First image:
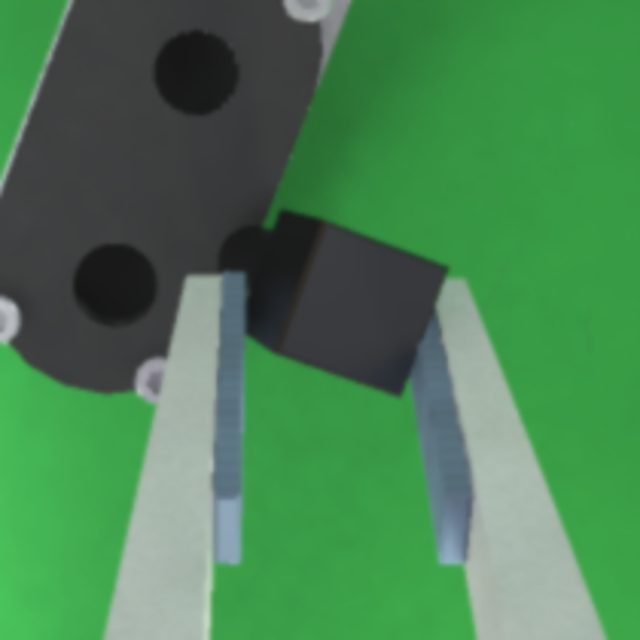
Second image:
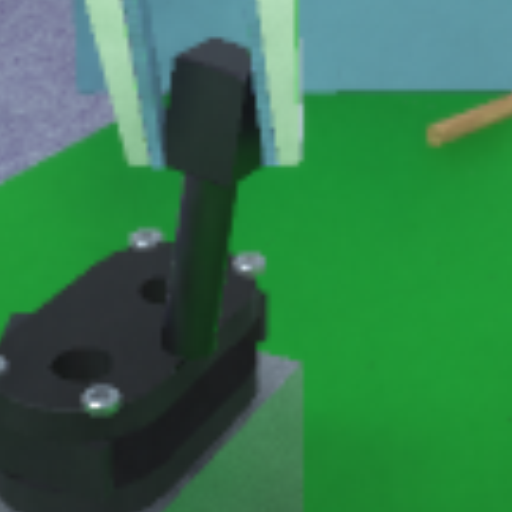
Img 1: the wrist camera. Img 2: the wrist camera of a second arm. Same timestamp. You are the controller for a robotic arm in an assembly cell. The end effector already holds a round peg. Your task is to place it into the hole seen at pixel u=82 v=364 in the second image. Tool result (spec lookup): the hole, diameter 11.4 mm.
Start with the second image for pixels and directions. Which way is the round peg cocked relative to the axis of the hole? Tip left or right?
Left
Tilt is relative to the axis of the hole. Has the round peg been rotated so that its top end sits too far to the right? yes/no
yes
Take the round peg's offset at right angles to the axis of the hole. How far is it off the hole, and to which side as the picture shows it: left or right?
18.6 mm to the right
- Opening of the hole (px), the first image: (115, 285)
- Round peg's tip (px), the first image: (253, 261)
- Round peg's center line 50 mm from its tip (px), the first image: (351, 305)
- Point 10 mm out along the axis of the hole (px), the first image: (112, 296)
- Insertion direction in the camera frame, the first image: [-0.04, -0.07, 1.00]
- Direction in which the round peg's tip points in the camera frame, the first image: [-0.19, -0.03, 0.98]
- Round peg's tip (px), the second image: (187, 345)
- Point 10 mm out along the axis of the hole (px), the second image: (80, 313)
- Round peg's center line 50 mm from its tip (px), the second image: (225, 81)
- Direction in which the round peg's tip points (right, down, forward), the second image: [-0.14, 0.97, 0.21]
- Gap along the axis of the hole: 2.7 mm
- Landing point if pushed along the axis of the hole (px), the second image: (187, 359)
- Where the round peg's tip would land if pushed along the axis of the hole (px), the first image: (252, 259)
